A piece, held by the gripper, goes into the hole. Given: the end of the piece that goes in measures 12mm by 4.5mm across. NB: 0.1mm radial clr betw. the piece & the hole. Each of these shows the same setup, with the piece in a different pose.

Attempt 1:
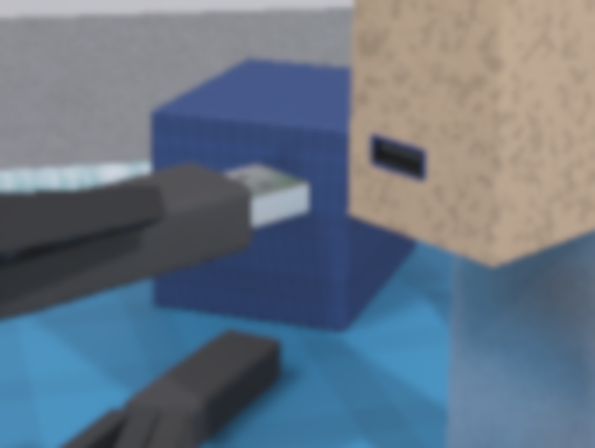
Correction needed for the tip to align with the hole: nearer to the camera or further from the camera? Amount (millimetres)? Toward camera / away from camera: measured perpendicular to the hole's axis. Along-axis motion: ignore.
0.1 mm nearer

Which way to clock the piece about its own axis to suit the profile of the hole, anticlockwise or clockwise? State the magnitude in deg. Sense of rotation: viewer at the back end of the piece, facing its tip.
0 degrees

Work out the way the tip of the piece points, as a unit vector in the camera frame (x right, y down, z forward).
[0.69, -0.09, 0.72]

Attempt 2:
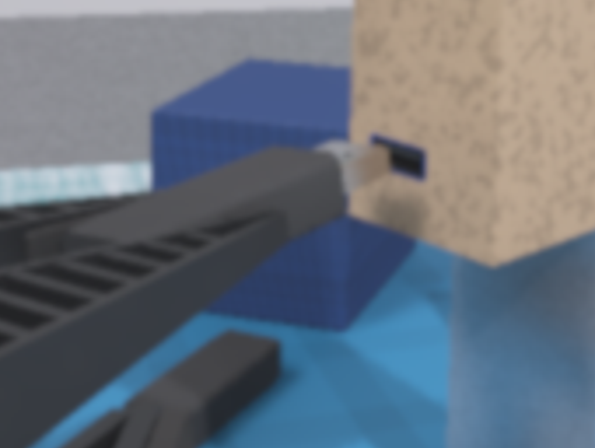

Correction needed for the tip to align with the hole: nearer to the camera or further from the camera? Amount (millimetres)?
1.1 mm further

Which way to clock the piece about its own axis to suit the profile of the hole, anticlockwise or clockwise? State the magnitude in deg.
7 degrees clockwise

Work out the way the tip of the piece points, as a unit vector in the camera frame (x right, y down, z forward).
[0.63, -0.19, 0.76]

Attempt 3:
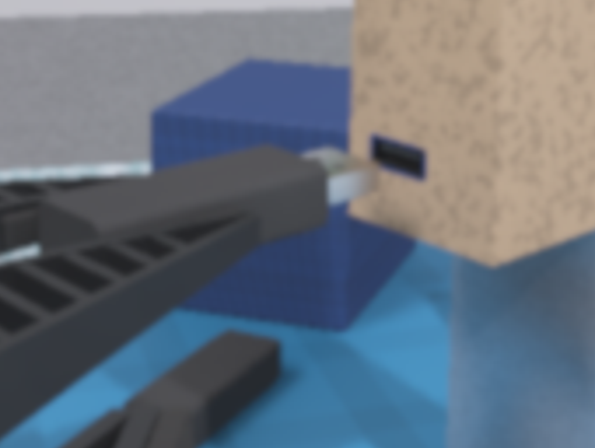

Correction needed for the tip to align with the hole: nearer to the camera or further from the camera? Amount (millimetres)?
0.0 mm

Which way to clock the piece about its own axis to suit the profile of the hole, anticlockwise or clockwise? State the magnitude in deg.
0 degrees

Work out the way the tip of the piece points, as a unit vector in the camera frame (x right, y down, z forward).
[0.69, -0.09, 0.71]

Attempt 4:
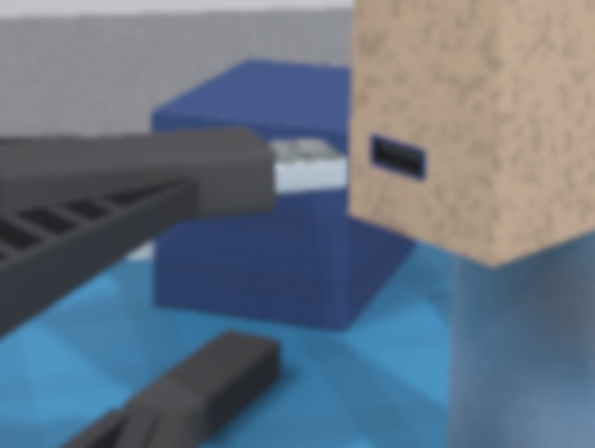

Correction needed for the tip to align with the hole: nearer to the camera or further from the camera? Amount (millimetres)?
0.7 mm further

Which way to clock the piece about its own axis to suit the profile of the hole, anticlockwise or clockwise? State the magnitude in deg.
0 degrees

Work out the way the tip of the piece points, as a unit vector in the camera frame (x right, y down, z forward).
[0.90, -0.01, 0.44]
